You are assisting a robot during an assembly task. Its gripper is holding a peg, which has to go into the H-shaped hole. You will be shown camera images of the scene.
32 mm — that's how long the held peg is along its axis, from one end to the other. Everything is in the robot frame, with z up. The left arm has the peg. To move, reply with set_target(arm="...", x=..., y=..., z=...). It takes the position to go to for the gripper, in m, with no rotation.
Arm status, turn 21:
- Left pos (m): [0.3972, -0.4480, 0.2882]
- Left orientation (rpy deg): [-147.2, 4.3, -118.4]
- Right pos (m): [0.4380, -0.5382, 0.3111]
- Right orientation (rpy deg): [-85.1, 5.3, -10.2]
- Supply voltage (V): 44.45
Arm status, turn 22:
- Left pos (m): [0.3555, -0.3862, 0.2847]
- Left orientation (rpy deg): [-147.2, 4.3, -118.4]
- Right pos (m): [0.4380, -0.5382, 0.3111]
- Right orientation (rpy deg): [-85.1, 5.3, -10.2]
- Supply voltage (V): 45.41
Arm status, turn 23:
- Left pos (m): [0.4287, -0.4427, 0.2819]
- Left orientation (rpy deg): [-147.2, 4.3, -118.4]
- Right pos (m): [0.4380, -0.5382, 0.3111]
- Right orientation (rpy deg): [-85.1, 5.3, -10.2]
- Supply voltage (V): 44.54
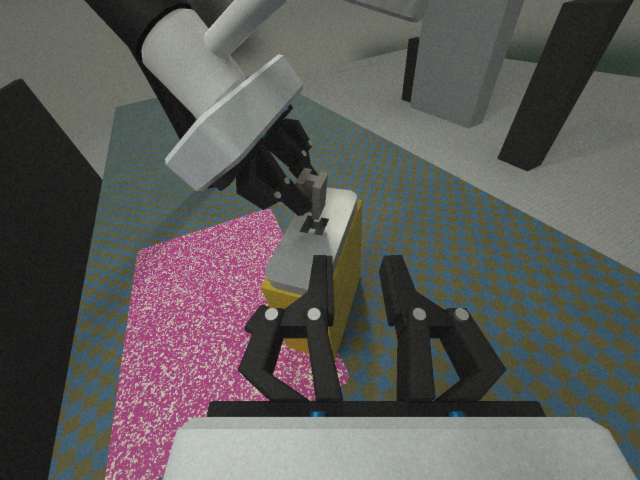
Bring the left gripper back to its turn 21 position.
set_target(arm="left", x=0.3972, y=-0.4480, z=0.2882)
